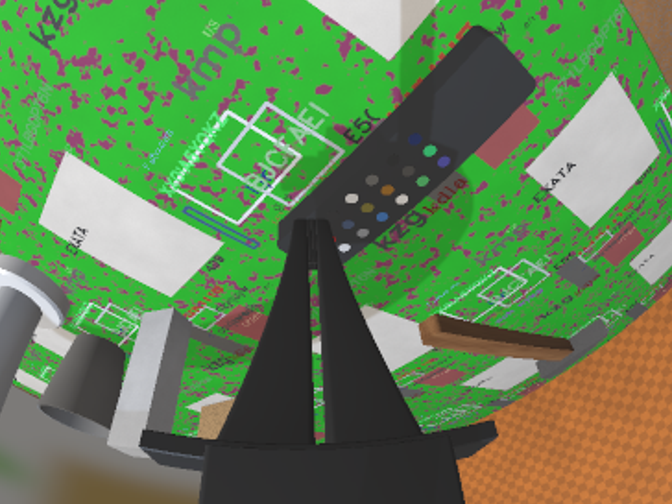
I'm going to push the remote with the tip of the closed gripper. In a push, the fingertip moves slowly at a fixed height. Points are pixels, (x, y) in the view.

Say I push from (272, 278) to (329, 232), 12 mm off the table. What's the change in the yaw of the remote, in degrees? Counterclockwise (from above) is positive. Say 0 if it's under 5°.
0
